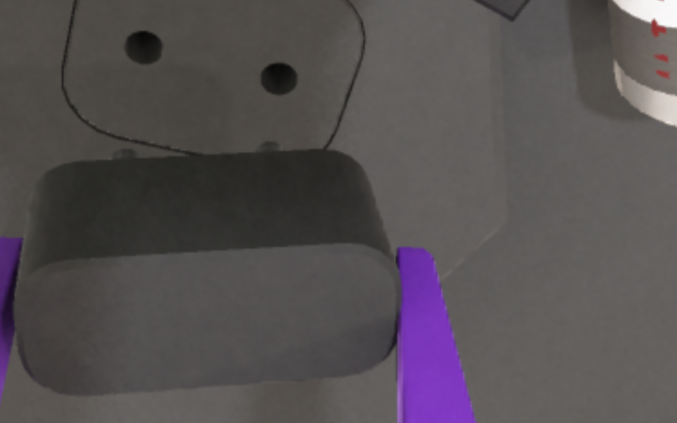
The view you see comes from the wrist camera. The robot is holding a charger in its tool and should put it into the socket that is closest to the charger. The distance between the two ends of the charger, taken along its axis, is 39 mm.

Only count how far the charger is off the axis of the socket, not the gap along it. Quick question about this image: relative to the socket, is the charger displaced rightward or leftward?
It's displaced leftward.
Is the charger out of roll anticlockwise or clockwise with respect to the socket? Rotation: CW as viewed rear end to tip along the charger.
anticlockwise
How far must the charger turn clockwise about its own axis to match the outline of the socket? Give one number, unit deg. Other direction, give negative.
+15
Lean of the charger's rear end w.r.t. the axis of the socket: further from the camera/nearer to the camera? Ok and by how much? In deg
nearer, 9°
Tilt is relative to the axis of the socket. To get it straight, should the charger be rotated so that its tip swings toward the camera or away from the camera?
Toward the camera
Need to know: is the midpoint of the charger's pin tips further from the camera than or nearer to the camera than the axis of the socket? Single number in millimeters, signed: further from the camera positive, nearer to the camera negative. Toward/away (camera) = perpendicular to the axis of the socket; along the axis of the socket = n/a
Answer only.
+7
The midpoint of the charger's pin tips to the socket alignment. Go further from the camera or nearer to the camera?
nearer
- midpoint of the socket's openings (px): (212, 63)
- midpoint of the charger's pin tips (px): (198, 157)
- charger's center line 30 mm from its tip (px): (208, 278)
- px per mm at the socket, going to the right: 7.3
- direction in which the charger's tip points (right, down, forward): [-0.13, -0.49, 0.86]
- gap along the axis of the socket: 13 mm
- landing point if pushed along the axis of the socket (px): (203, 105)
